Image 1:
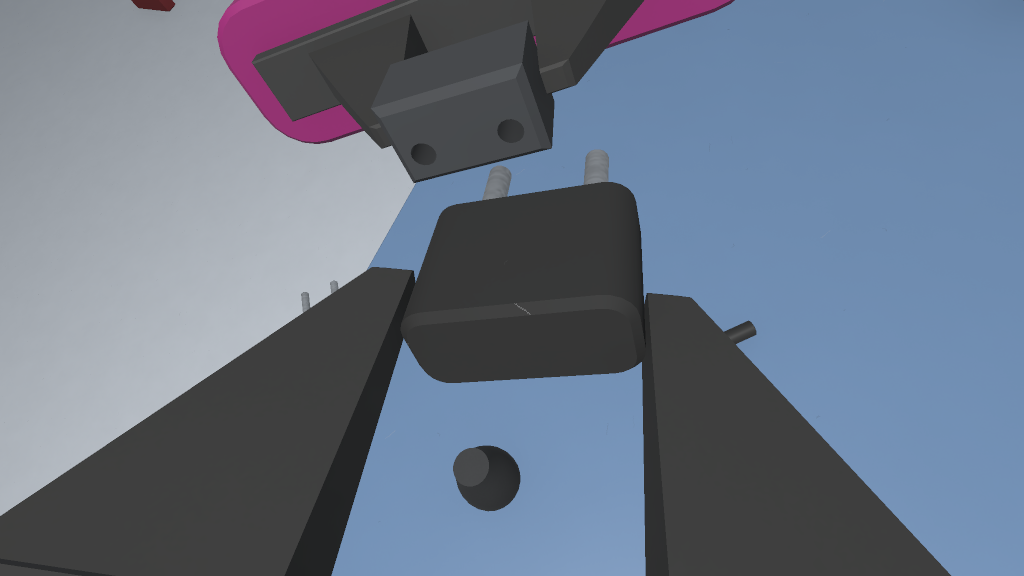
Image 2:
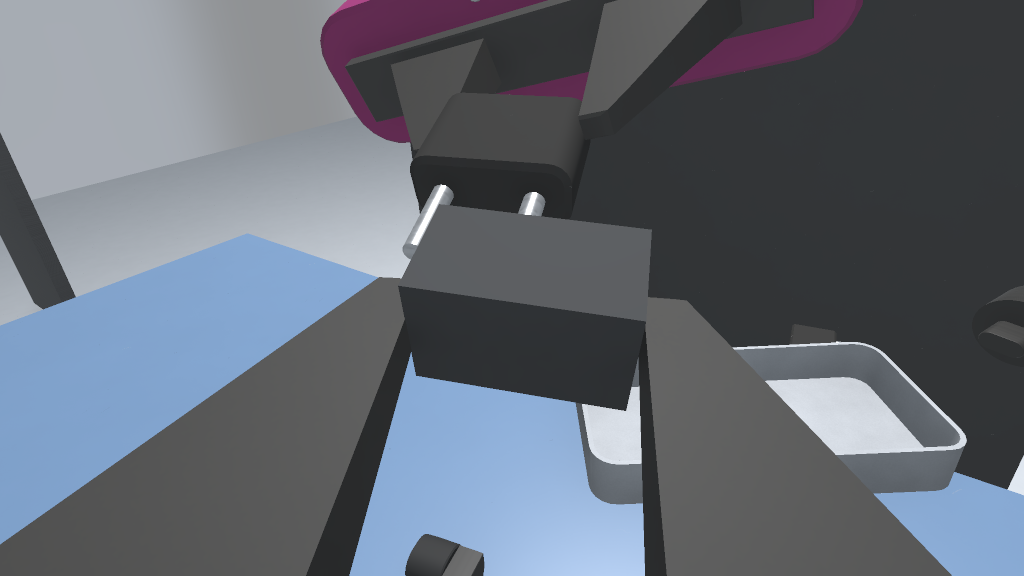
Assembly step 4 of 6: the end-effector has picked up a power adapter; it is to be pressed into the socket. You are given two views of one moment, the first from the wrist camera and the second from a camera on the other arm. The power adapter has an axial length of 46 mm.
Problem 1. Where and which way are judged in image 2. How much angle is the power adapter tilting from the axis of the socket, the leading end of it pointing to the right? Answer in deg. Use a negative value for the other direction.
-1
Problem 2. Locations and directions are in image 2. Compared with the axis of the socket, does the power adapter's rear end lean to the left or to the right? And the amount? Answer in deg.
Right, 1°
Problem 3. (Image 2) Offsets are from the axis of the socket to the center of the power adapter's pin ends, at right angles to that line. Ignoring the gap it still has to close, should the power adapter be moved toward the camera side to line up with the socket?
Yes
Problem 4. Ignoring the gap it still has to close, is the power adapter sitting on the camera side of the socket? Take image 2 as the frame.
No
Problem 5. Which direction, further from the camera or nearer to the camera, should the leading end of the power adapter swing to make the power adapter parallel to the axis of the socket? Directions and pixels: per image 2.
Nearer
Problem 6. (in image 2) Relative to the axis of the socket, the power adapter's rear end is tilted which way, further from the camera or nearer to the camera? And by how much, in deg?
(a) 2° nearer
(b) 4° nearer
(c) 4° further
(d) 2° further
b
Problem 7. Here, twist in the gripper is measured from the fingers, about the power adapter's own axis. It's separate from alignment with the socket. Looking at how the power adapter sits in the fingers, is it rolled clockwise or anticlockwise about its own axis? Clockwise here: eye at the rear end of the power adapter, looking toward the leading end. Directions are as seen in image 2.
Anticlockwise
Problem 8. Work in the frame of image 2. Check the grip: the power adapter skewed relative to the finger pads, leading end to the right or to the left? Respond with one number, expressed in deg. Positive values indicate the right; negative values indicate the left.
0
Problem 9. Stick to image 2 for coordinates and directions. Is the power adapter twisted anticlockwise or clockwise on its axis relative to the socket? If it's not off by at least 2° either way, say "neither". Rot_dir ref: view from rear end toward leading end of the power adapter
Clockwise
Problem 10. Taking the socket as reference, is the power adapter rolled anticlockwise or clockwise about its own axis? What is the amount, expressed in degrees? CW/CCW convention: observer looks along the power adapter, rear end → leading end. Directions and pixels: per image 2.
Clockwise, 4°
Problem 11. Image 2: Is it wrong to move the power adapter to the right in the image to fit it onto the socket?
No
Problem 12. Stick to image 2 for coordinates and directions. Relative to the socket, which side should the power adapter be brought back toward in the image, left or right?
Right
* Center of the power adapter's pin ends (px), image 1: (547,166)
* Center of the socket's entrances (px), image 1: (466,143)
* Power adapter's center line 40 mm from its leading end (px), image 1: (524,319)
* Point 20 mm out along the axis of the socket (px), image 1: (451,207)
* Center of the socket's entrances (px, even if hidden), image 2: (542,268)
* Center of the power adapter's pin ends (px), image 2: (461,259)
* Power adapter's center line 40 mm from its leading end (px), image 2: (513,136)
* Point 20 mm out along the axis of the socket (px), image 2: (560,197)
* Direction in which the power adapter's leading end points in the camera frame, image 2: [-0.24, 0.72, -0.65]
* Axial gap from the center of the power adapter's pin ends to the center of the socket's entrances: 5.9 mm
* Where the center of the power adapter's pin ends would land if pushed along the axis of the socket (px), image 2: (452,281)
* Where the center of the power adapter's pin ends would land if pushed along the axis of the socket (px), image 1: (549,148)
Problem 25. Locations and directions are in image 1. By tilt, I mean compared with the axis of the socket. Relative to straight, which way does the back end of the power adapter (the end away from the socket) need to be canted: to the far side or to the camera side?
Far side
